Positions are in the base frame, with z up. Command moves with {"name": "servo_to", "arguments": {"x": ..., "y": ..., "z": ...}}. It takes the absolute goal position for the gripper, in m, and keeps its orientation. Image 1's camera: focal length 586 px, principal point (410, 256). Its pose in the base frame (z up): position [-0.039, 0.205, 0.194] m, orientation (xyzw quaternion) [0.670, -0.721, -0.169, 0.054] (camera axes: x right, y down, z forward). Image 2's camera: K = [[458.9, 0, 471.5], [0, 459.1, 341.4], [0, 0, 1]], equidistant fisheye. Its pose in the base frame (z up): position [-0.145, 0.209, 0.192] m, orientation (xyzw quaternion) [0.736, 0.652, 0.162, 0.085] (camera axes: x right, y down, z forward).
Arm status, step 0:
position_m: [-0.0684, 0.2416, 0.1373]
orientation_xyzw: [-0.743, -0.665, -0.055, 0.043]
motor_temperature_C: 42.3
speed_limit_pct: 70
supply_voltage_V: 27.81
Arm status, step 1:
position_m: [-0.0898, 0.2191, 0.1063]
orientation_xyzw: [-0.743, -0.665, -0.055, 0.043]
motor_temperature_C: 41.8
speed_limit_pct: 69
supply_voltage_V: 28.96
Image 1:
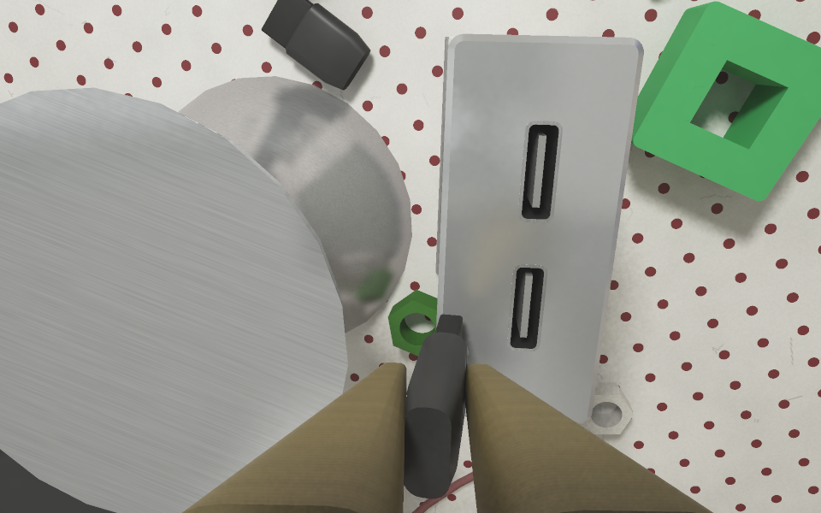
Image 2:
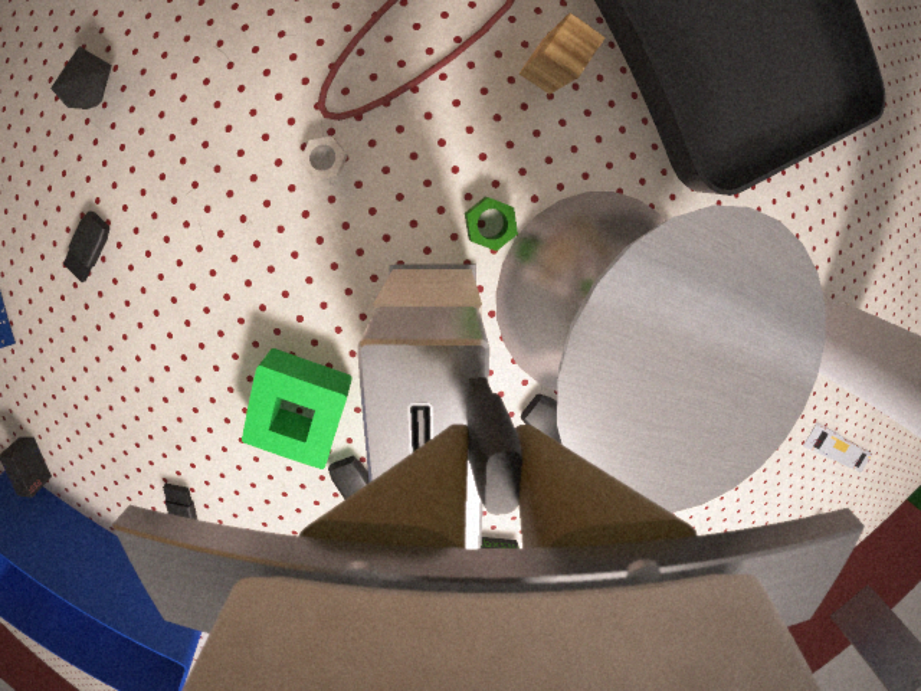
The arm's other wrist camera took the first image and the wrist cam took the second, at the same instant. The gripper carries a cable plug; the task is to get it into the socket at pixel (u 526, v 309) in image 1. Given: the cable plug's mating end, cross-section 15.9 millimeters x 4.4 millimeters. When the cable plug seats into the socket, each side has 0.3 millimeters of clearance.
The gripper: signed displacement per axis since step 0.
[-0.0214, -0.0225, -0.0310]
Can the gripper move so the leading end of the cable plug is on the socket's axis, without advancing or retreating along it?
{"name": "servo_to", "arguments": {"x": -0.0826, "y": 0.2041, "z": 0.1053}}
